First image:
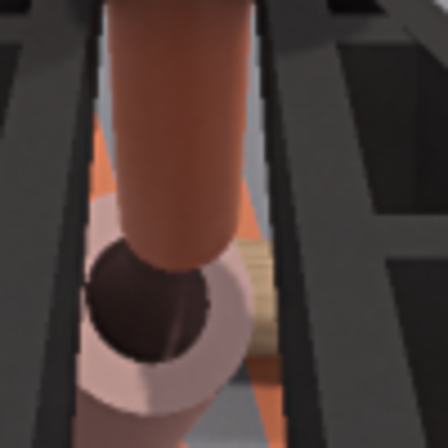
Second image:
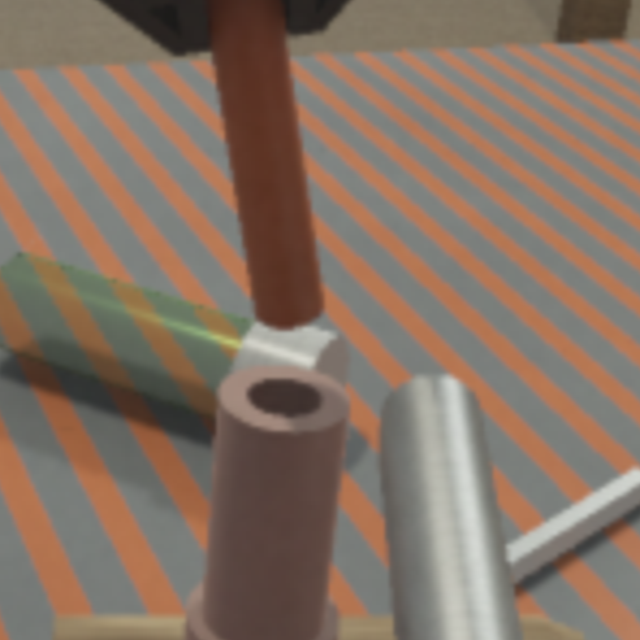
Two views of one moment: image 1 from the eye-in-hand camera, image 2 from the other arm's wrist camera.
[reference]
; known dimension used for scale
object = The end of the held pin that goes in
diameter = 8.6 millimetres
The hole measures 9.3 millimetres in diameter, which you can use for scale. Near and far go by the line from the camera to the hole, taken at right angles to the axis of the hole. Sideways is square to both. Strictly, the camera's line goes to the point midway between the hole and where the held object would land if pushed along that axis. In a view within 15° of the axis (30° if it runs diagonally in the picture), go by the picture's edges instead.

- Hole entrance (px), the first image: (147, 297)
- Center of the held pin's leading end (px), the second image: (290, 316)
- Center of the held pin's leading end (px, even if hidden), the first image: (179, 214)
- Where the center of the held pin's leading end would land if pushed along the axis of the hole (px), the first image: (150, 263)
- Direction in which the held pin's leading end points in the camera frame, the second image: [0.14, 0.88, 0.45]
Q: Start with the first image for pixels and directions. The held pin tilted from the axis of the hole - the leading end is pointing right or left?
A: Right
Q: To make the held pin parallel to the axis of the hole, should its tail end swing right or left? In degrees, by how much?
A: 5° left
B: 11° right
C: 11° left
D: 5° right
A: B
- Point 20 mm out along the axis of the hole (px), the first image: (212, 191)
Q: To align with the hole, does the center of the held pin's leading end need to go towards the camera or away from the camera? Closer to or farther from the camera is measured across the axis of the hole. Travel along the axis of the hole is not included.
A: Towards
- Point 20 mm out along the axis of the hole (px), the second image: (300, 245)
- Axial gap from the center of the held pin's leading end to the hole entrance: 9.5 mm
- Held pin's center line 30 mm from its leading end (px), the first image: (179, 16)
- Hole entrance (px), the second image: (284, 397)
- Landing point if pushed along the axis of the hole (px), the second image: (284, 386)
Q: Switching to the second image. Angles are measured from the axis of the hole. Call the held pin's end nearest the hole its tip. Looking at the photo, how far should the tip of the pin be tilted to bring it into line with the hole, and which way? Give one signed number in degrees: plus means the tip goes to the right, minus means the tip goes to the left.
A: -13°
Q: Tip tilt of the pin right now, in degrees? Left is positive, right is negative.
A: -13°
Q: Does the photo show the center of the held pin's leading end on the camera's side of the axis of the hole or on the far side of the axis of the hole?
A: Far side
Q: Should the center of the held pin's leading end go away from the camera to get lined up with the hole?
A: No
